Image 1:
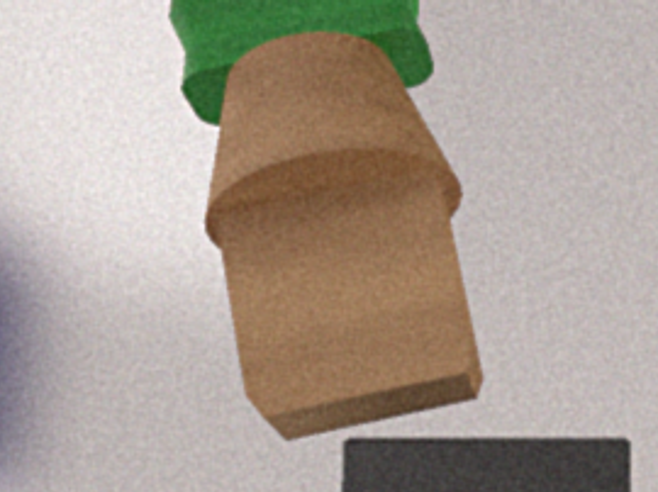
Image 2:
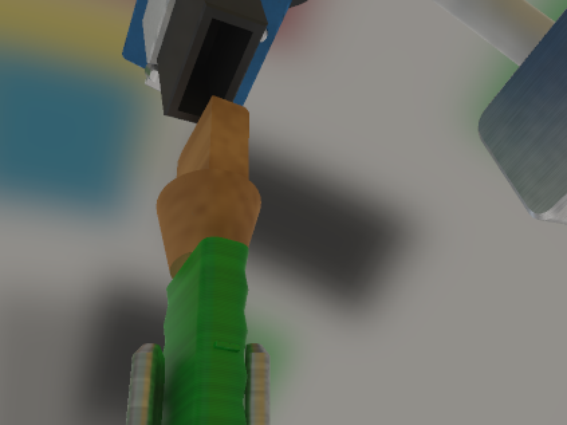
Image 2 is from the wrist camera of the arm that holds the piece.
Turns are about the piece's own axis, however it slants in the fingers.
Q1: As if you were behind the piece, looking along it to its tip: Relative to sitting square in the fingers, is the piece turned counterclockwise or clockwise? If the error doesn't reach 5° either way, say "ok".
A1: clockwise
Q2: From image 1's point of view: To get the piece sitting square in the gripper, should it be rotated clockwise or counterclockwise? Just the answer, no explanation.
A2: clockwise
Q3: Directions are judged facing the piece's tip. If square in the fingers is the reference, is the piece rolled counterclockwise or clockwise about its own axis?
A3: counterclockwise
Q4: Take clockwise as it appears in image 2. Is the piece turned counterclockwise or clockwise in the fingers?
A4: clockwise
